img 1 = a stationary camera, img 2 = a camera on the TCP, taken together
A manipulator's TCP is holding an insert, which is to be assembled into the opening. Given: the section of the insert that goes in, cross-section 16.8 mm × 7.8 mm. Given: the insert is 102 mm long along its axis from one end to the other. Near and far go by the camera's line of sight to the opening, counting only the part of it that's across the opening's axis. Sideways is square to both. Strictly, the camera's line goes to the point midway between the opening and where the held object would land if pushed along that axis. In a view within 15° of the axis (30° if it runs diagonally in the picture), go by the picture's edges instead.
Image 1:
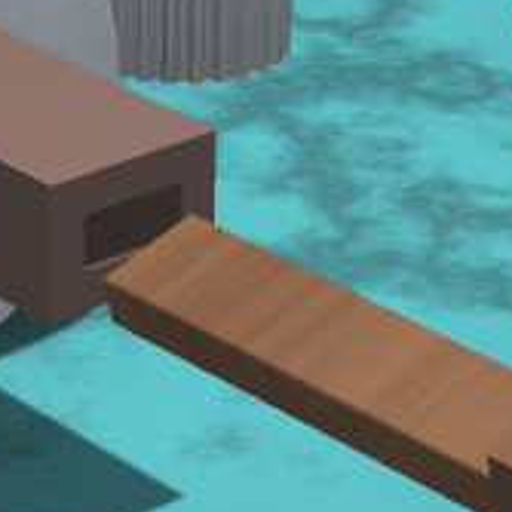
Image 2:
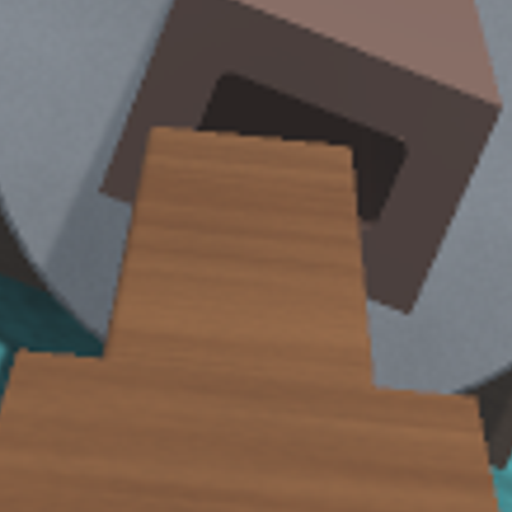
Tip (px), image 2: [245, 182]
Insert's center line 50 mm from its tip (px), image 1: [430, 408]
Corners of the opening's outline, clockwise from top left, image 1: [84, 215], [183, 180], [182, 236], [83, 272]
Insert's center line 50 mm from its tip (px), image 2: [232, 420]
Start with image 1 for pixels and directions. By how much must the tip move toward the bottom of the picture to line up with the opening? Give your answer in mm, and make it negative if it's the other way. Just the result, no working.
-3.8
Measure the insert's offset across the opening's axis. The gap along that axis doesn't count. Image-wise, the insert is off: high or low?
Low
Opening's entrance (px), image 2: [298, 150]
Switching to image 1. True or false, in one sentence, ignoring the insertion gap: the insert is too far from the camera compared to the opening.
False, it is not too far from the camera.
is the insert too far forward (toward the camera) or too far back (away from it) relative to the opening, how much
too far forward, 1.7 mm
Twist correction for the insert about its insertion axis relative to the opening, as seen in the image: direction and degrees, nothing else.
clockwise 16°
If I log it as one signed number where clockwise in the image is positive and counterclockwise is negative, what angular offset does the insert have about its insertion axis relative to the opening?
-16°
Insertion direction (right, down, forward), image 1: [-0.69, -0.24, 0.68]
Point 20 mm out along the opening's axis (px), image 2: [292, 215]
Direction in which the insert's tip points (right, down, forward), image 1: [-0.72, -0.25, 0.65]
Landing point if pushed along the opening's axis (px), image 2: [250, 156]
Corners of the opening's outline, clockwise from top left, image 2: [222, 68], [411, 144], [373, 231], [186, 156]
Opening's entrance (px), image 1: [134, 226]
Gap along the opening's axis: 8.3 mm
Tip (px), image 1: [153, 268]
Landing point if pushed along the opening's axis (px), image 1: [113, 247]
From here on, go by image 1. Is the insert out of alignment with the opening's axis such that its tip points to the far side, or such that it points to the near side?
Near side
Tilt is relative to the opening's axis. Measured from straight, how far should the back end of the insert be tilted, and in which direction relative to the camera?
2°, toward the camera
